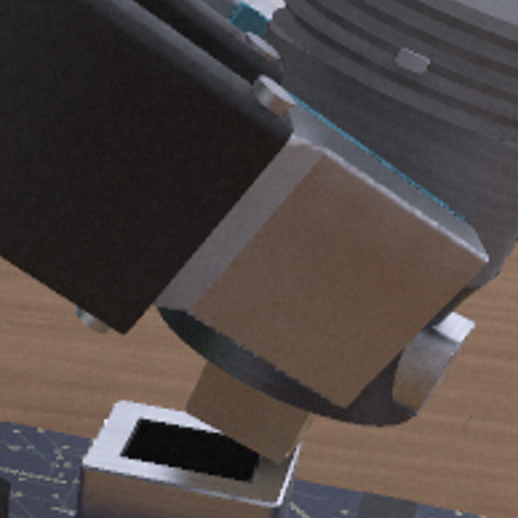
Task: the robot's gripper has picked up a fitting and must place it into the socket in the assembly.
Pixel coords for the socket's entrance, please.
(193, 449)

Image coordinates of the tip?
(242, 427)

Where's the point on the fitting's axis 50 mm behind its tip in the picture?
(417, 89)

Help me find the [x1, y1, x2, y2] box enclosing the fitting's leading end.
[185, 392, 298, 464]

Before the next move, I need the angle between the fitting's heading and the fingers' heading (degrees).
73°

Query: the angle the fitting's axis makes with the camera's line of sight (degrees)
63°

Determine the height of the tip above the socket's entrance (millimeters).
2.3 mm

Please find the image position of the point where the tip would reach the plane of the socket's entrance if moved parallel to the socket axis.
(239, 441)

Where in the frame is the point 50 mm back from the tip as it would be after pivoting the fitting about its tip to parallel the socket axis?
(308, 65)

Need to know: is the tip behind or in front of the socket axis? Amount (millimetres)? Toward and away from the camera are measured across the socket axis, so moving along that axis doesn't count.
behind, 3.9 mm

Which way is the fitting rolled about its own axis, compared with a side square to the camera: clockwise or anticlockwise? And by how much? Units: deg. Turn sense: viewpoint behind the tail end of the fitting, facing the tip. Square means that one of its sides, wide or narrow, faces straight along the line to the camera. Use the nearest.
clockwise, 8°

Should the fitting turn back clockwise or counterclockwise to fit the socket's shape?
counterclockwise

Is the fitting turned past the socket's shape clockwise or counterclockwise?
clockwise

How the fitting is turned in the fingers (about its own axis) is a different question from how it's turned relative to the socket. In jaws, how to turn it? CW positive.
-26°

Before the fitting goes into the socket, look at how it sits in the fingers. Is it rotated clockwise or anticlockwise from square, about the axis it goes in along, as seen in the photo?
It's rotated clockwise from square.

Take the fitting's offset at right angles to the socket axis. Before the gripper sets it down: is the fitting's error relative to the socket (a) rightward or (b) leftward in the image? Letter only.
a

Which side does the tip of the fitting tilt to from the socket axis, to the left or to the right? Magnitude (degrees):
left, 15°

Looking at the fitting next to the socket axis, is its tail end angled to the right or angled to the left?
right
